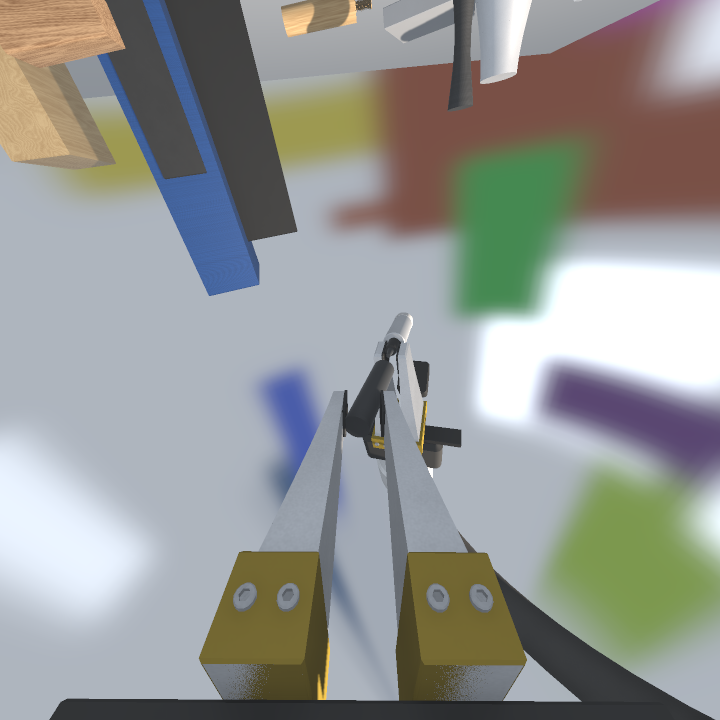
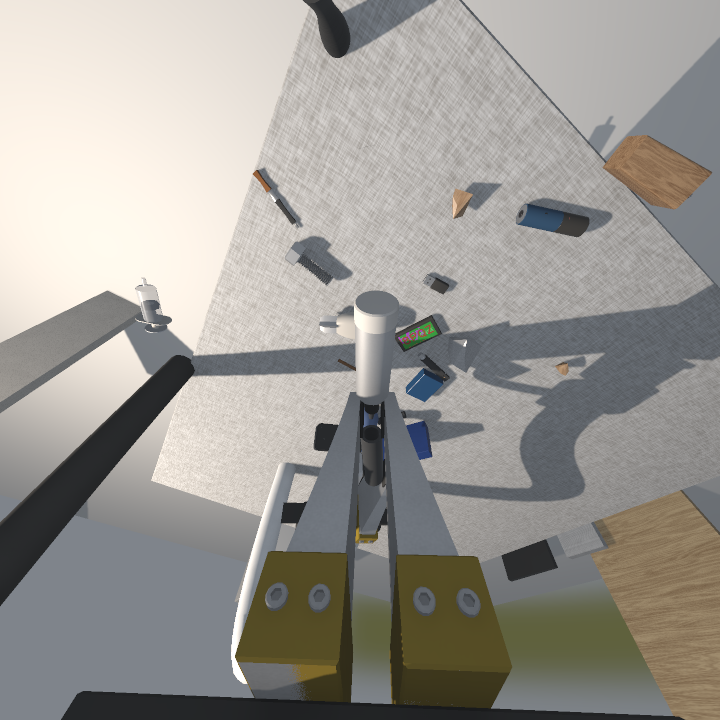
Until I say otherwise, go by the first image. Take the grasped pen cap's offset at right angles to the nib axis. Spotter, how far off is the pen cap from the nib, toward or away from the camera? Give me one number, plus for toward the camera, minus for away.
-3 mm
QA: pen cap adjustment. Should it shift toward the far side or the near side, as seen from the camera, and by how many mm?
Near side, 3 mm
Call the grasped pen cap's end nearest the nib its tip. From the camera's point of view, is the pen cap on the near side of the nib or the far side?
The far side.
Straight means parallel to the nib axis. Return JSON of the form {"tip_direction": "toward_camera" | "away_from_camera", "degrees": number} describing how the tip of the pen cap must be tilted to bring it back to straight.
{"tip_direction": "away_from_camera", "degrees": 6}
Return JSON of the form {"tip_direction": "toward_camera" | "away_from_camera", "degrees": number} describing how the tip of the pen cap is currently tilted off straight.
{"tip_direction": "toward_camera", "degrees": 6}
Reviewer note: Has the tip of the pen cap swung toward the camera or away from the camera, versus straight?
The tip has swung 6° toward the camera.
